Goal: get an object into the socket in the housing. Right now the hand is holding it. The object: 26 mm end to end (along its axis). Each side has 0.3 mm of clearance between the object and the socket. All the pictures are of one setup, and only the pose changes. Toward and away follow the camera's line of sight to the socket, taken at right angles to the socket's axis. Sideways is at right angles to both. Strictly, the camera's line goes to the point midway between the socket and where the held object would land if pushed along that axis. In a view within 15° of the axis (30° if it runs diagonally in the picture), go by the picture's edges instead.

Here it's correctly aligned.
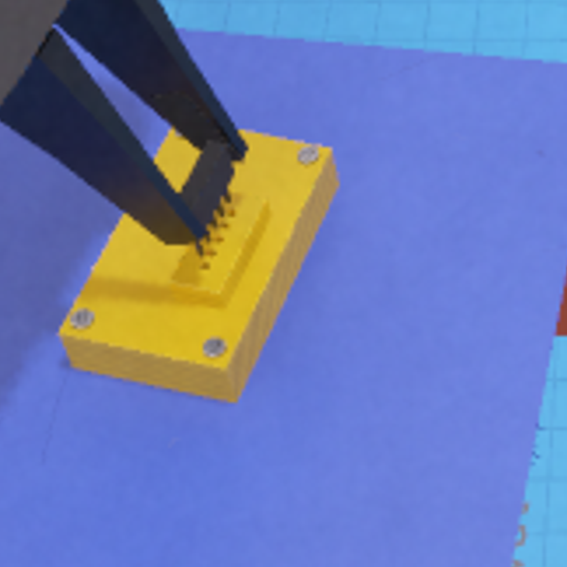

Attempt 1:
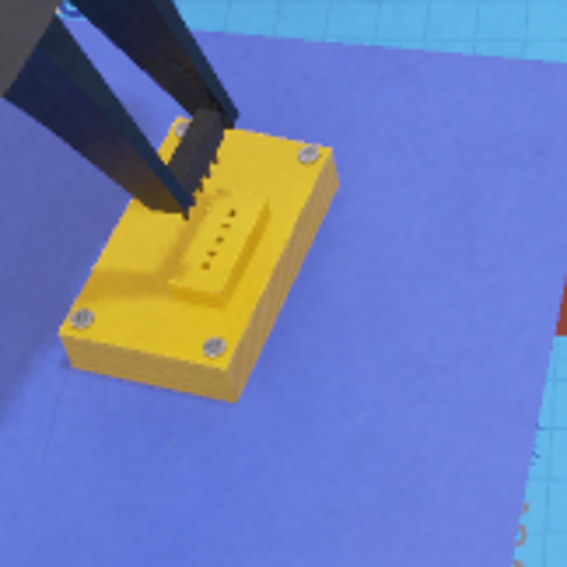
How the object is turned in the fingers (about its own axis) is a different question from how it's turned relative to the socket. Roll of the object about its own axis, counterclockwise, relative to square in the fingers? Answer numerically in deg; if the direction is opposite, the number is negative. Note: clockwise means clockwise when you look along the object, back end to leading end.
0
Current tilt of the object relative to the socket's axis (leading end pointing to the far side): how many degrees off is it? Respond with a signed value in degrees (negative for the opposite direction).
7
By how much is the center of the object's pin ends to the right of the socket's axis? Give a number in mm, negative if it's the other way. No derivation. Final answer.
-1
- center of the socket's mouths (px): (218, 239)
